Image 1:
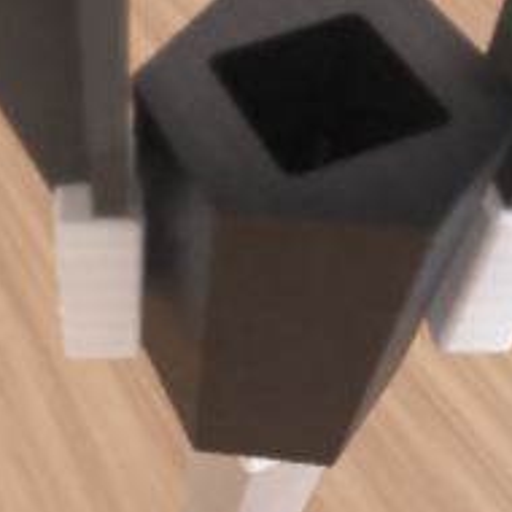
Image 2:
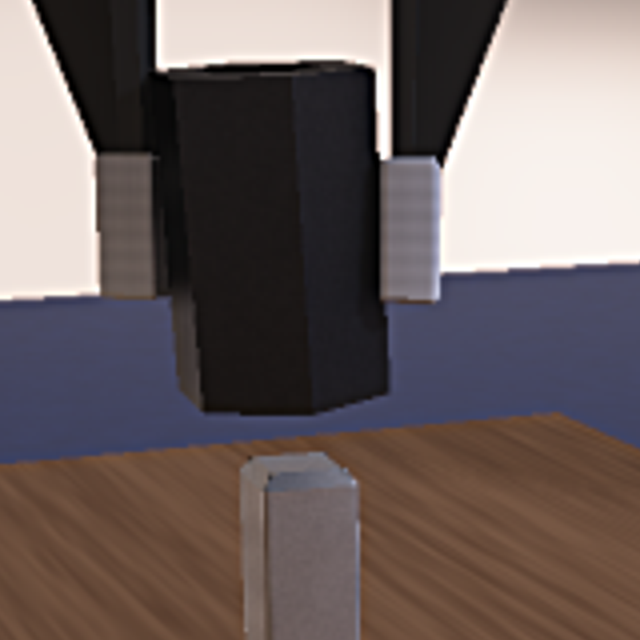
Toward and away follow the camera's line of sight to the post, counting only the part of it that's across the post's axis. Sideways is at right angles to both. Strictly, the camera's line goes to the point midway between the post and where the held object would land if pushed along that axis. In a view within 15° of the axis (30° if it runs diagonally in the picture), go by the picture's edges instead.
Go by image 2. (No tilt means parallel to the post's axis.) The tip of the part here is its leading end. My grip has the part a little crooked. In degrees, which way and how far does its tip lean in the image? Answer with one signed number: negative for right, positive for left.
-2°
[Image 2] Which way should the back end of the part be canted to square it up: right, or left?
It should be canted right.
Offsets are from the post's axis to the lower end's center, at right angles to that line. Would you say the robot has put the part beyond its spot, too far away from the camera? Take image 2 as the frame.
Yes
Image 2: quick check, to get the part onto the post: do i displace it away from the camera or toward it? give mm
toward the camera, 1.2 mm
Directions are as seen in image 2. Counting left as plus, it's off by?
1.6 mm
